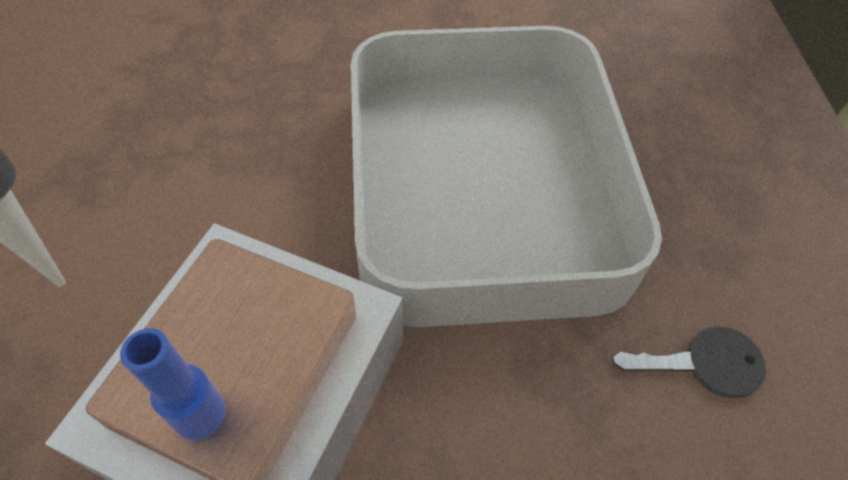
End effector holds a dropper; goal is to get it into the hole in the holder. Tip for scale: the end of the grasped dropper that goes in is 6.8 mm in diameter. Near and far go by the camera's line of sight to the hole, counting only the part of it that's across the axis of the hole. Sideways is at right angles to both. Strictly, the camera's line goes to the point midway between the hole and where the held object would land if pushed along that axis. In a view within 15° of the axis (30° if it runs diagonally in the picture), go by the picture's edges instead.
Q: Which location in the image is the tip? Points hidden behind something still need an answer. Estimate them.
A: x=61, y=283
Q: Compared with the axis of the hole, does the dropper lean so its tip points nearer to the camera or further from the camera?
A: nearer
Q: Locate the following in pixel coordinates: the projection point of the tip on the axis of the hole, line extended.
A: x=73, y=265
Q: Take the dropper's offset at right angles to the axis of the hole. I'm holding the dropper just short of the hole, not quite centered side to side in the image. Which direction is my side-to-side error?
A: Leftward.
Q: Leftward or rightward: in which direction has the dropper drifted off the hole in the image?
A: Leftward
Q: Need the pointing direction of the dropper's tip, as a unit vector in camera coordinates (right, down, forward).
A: [0.00, 0.58, 0.82]
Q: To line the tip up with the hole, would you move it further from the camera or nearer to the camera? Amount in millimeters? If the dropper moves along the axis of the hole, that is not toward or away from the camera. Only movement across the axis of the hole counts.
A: further, 1.6 mm
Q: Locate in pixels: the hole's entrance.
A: x=143, y=348
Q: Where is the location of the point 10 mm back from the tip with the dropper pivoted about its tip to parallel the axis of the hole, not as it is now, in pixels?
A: x=30, y=250
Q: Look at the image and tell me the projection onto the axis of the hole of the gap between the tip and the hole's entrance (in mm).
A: 33.6 mm
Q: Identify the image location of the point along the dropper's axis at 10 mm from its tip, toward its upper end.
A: x=30, y=248
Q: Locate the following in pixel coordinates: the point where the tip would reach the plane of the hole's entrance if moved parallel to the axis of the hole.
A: x=135, y=363
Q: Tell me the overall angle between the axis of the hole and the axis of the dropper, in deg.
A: 2°
